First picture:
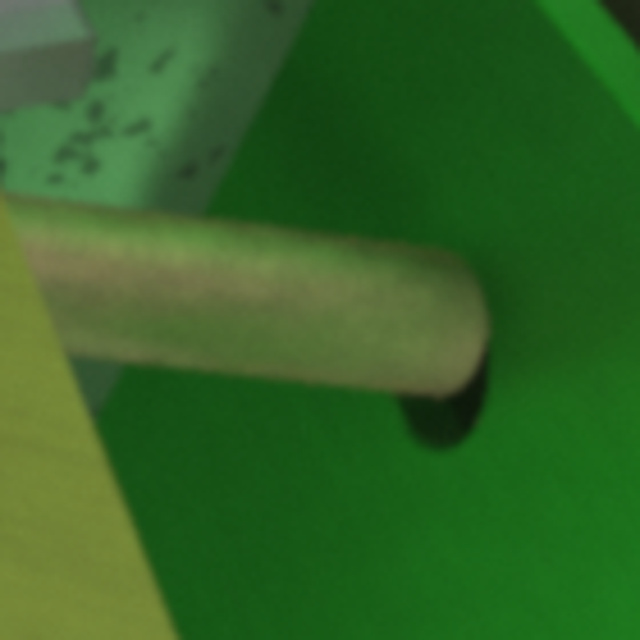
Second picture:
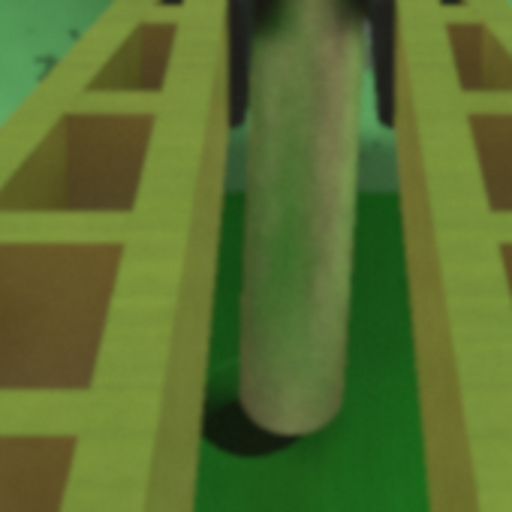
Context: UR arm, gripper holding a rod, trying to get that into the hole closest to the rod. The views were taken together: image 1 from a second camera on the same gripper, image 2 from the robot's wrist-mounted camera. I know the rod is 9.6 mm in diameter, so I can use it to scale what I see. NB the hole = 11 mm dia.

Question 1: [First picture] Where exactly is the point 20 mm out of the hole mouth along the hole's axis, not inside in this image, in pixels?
[192, 346]

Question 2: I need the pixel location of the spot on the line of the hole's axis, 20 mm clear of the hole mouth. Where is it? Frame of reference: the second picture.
[249, 241]

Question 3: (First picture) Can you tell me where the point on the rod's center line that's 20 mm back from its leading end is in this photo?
[213, 294]

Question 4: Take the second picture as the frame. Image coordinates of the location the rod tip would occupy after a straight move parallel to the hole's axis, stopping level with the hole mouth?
[290, 403]

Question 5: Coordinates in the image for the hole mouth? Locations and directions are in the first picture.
[434, 363]

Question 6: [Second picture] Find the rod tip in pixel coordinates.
[290, 400]

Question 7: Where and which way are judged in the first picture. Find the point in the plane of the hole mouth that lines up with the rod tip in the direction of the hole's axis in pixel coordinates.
[455, 323]

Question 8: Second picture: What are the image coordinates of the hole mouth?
[252, 404]

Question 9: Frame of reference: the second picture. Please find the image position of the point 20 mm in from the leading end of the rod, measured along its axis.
[298, 237]

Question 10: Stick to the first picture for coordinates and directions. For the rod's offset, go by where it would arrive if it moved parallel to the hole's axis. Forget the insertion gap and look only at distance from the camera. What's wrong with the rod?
Too close to the camera.

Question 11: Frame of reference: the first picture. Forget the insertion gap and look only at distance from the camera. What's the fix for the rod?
Move it away from the camera.

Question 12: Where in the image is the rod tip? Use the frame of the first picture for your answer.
[451, 323]

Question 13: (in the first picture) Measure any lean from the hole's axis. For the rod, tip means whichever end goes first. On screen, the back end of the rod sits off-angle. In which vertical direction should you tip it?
Down

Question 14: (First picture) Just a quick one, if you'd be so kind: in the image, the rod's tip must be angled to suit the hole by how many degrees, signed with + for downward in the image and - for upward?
-2°
